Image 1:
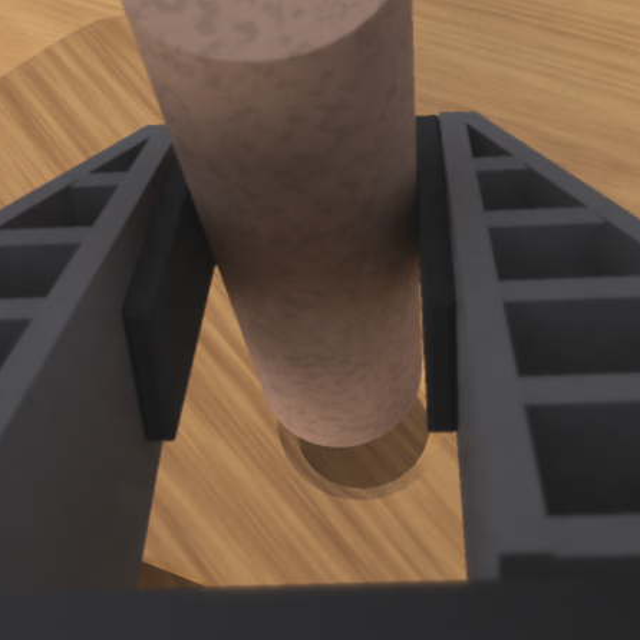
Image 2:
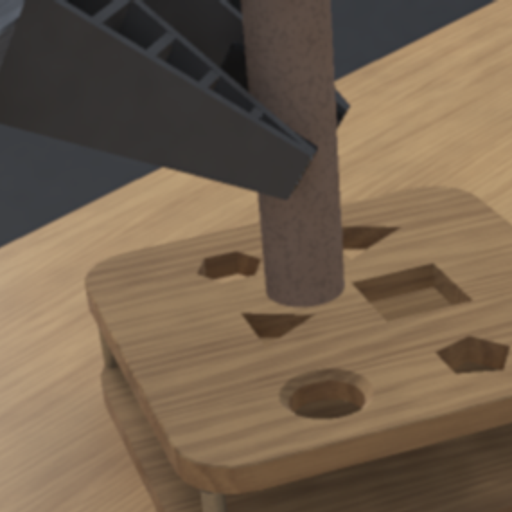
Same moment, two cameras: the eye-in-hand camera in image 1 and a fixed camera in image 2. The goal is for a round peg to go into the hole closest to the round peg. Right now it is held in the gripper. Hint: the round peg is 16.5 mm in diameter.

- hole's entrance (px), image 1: (361, 416)
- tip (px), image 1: (341, 369)
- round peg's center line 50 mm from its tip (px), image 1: (288, 88)
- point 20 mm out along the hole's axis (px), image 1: (351, 354)
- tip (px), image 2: (305, 288)
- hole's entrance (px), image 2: (326, 393)
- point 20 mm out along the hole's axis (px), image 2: (321, 312)
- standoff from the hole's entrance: 24.8 mm
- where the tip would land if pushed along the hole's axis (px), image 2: (312, 389)
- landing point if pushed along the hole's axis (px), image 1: (355, 444)

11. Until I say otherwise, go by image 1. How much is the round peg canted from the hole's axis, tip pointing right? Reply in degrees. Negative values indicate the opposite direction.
0

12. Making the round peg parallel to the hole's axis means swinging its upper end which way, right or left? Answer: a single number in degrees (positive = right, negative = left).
0

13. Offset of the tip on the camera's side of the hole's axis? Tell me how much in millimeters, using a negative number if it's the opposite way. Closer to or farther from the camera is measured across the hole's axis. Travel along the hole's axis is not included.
3.4

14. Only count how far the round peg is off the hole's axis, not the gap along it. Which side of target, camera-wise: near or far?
Near.

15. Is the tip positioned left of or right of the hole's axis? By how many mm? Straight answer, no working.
left, 1.3 mm

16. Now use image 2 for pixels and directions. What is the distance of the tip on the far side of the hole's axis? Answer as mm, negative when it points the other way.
1.9

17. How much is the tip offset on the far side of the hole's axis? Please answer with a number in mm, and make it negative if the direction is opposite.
1.9
